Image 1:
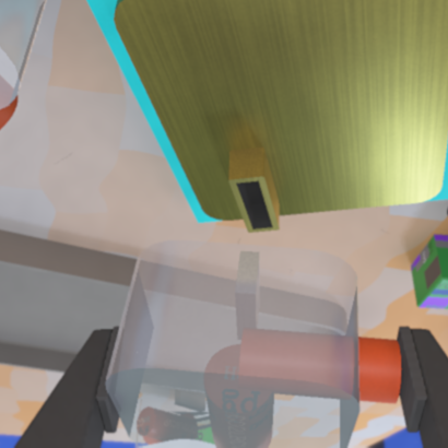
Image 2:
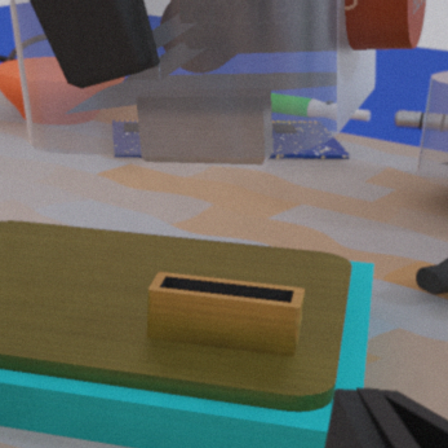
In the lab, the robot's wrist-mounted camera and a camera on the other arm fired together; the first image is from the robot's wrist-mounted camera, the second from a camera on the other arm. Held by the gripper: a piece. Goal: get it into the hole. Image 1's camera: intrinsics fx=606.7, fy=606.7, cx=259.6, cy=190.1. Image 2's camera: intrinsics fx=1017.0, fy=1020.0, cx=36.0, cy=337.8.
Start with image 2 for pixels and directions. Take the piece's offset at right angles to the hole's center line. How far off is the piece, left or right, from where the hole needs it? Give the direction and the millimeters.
5 mm left
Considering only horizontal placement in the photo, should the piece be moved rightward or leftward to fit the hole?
It should be moved rightward.
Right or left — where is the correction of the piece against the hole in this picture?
Right
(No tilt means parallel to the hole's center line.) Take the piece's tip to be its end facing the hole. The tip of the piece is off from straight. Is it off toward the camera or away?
away
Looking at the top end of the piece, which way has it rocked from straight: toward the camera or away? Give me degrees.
Toward the camera, 3°
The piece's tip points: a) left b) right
b
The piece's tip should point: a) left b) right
a
